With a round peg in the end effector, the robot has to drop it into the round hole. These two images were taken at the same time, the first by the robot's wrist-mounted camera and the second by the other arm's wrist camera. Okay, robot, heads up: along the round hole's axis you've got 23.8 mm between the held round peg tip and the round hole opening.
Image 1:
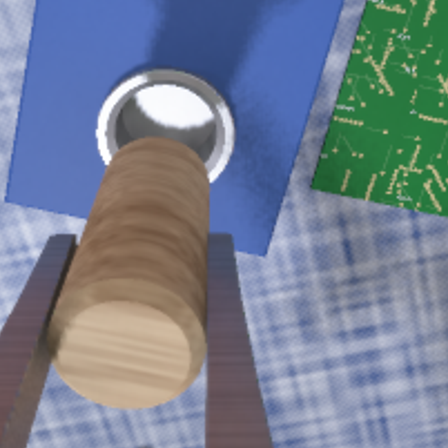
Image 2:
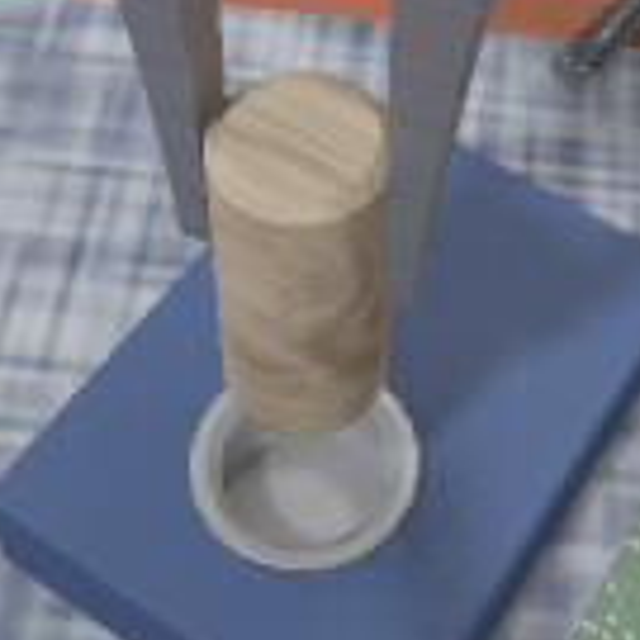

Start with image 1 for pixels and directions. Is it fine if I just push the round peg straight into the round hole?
Yes. It's lined up and straight, so slide it straight in.
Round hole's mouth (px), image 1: [165, 136]
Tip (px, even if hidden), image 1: [157, 181]
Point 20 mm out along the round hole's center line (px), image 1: [158, 174]
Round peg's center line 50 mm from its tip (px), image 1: [125, 351]
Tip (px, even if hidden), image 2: [305, 371]
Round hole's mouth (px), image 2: [305, 457]
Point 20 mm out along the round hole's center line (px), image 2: [305, 387]
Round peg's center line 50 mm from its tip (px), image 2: [301, 139]
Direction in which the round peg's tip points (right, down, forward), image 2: [-0.04, 0.67, 0.74]
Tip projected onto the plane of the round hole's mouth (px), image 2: [306, 455]
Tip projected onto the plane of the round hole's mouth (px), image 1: [165, 135]
